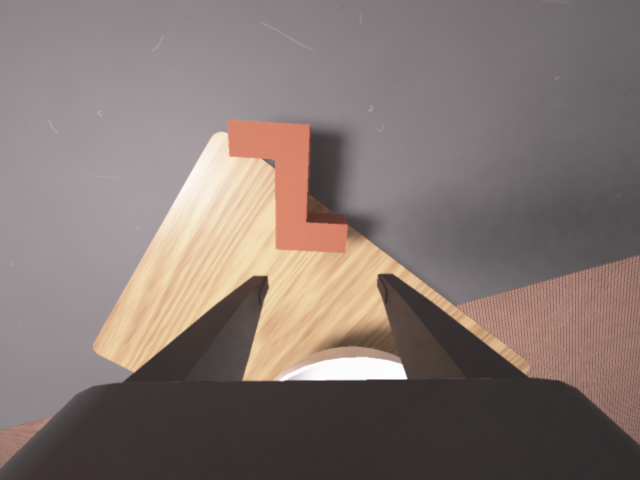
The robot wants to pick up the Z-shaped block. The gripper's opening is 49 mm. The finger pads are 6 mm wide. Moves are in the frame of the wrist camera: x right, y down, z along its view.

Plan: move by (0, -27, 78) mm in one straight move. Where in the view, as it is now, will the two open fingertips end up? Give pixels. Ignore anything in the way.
(290, 229) and (353, 228)

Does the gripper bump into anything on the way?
Yes.
